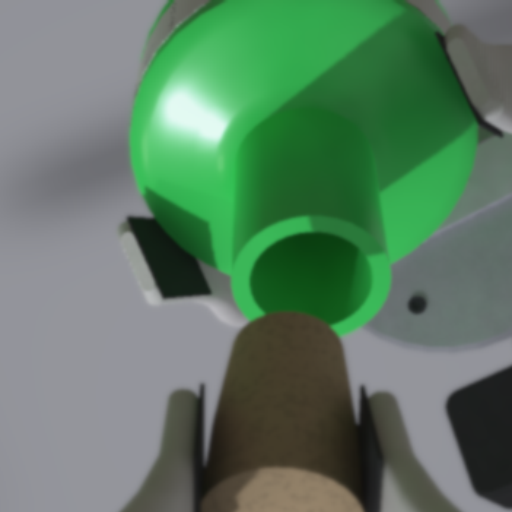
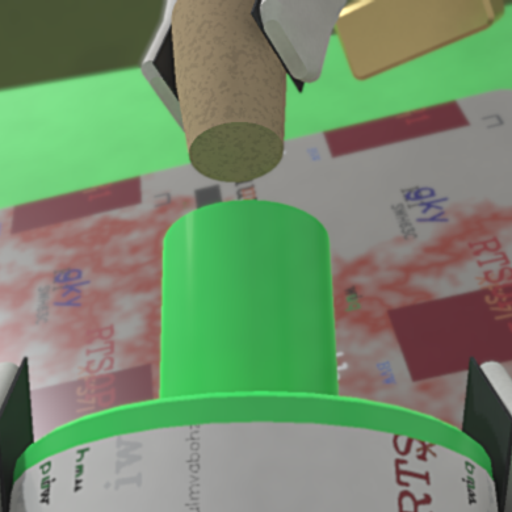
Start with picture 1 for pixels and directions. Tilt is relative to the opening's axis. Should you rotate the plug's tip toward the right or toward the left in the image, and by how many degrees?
Toward the left, 2.8°

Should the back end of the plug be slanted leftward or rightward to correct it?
It should be slanted rightward.

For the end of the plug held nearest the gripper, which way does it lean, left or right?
left

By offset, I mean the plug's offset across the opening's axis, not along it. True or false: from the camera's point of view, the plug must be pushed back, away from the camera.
True

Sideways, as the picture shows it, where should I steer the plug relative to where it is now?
Further right
